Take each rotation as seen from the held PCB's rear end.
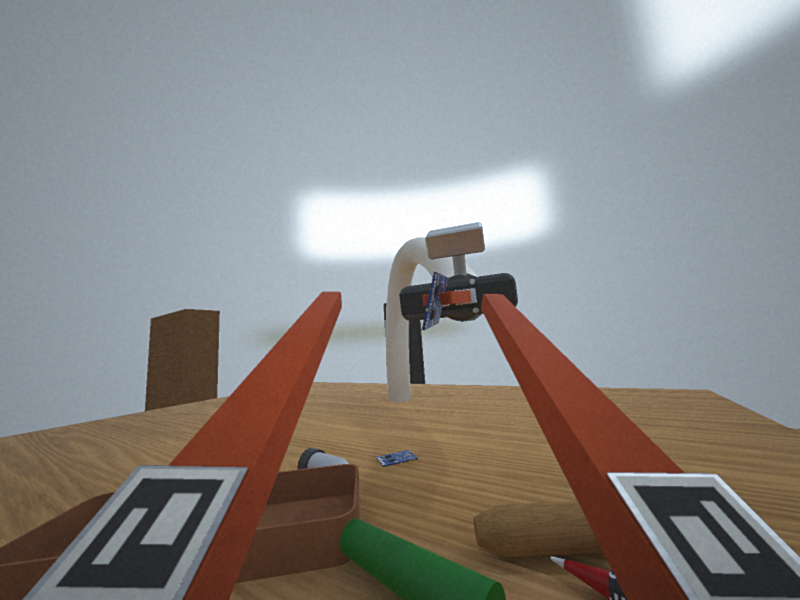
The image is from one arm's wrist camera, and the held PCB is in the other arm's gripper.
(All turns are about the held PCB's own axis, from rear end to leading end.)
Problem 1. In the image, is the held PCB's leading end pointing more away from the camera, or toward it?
Toward

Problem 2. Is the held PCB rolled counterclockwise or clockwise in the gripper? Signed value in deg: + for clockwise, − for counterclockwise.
-18.8
